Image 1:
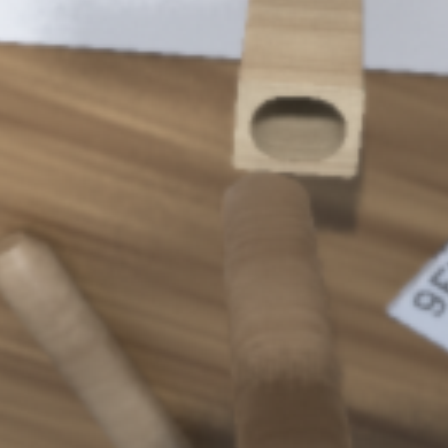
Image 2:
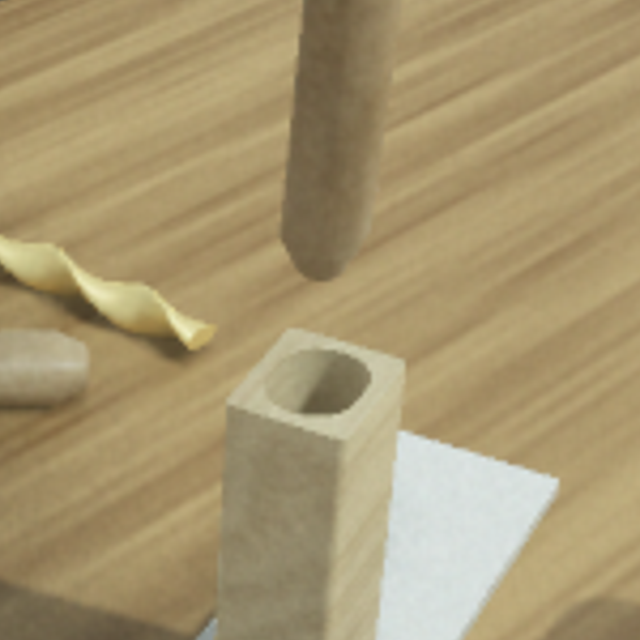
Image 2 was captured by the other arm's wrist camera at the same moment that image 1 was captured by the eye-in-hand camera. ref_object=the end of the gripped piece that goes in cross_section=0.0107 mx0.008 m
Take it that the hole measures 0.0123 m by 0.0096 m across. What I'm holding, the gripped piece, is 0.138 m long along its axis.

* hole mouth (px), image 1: (298, 129)
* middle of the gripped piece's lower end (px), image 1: (263, 190)
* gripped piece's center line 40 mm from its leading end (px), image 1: (287, 390)
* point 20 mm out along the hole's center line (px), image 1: (293, 219)
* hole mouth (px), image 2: (317, 382)
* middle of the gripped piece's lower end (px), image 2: (322, 261)
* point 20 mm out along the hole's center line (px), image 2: (332, 204)
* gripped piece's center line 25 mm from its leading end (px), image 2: (348, 40)
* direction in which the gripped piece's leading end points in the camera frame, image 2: [-0.06, 0.69, 0.72]
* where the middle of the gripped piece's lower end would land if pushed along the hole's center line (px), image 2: (314, 357)
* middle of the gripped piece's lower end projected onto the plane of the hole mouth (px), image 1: (267, 141)
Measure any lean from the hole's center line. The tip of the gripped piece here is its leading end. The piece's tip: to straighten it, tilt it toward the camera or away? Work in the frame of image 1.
Toward, by 4°.
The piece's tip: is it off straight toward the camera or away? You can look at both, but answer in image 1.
Away, by 4°.
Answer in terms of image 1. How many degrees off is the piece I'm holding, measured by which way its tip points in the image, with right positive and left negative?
-6°
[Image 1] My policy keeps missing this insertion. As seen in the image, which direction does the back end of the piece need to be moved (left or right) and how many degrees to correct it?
Left, 6 degrees
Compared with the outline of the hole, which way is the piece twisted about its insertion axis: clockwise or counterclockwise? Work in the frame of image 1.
It's twisted counterclockwise.
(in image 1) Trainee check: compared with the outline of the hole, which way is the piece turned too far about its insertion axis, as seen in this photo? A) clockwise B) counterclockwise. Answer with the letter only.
B
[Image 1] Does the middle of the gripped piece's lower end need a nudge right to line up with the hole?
yes
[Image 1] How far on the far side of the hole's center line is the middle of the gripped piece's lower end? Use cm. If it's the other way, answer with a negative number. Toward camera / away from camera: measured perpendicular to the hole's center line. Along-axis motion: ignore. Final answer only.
0.2
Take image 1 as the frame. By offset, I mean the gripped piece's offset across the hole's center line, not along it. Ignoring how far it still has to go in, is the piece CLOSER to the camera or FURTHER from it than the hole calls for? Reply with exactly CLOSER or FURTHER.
FURTHER
